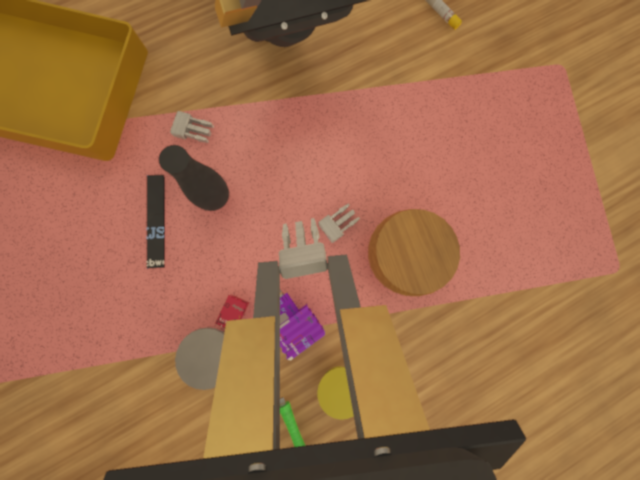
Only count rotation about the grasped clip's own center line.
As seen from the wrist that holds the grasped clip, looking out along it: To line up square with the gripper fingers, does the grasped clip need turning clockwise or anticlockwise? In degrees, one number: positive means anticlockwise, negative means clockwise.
-8
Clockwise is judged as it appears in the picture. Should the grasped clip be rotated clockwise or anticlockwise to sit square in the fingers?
Clockwise
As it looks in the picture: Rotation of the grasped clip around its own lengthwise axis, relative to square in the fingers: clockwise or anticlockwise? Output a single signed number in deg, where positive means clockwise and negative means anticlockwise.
-8
